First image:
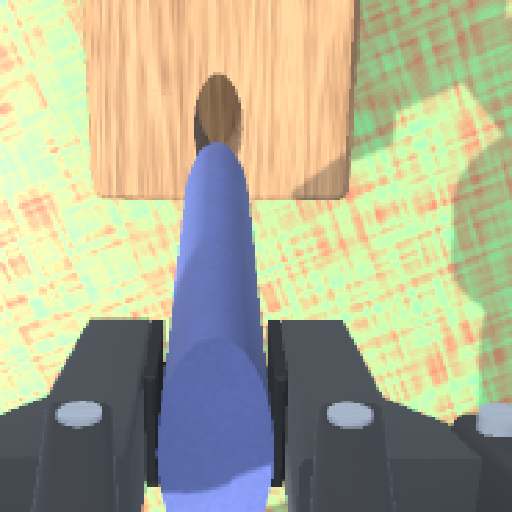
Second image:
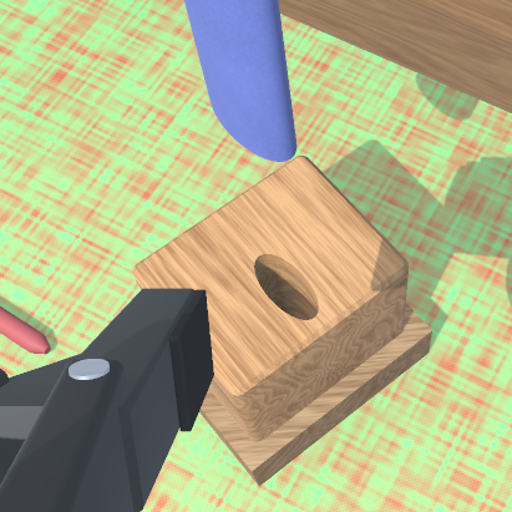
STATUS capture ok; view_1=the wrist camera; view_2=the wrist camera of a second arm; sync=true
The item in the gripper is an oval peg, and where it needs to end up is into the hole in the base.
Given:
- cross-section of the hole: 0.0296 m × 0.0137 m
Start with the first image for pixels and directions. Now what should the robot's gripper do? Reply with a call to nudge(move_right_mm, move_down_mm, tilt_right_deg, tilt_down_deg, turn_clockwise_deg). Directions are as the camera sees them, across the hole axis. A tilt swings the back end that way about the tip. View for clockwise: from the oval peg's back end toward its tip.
nudge(0.1, 0.0, 0, 0, 0)
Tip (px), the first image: [216, 215]
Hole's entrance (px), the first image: [218, 128]
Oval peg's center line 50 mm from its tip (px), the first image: [216, 303]
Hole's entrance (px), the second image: [286, 286]
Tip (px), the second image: [252, 119]
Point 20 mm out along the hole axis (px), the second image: [280, 256]
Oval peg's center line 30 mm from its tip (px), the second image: [234, 25]
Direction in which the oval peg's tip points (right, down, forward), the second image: [-0.03, 0.38, 0.92]
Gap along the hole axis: 86.6 mm
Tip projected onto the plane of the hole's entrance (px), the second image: [286, 286]
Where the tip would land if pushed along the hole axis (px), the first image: [218, 128]
